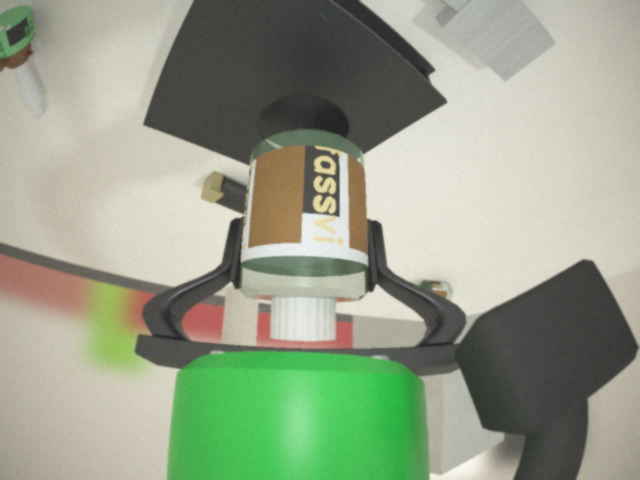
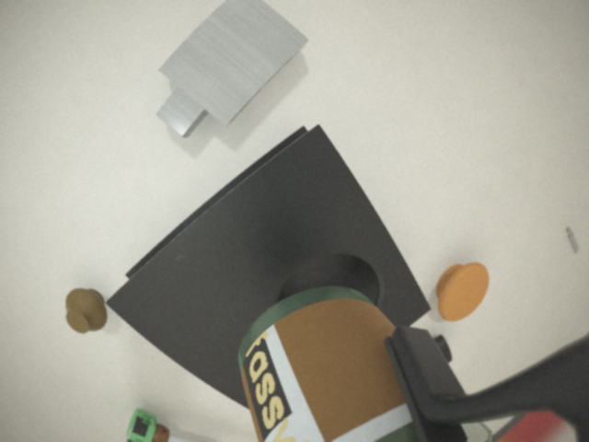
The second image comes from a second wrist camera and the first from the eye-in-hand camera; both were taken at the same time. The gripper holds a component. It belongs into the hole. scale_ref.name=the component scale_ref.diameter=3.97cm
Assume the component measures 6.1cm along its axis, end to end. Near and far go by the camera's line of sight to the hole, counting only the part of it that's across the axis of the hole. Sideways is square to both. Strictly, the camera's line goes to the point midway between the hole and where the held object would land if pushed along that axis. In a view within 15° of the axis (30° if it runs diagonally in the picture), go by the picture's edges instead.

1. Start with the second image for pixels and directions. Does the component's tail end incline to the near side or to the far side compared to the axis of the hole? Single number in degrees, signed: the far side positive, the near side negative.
+4

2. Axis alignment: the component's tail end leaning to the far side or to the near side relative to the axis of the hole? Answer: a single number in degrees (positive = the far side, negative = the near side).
+4

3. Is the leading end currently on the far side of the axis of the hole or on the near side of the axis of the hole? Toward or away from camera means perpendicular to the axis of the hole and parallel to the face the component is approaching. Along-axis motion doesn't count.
near side
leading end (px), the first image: (307, 157)
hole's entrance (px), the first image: (303, 131)
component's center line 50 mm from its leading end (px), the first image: (303, 303)
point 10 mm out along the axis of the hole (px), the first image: (302, 148)
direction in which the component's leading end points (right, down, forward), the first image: [0.02, -0.97, 0.25]
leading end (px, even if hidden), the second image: (310, 343)
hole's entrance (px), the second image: (331, 303)
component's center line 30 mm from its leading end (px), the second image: (360, 434)
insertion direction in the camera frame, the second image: [-0.17, -0.31, 0.94]
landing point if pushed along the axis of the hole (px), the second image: (293, 290)
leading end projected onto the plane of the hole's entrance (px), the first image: (310, 105)
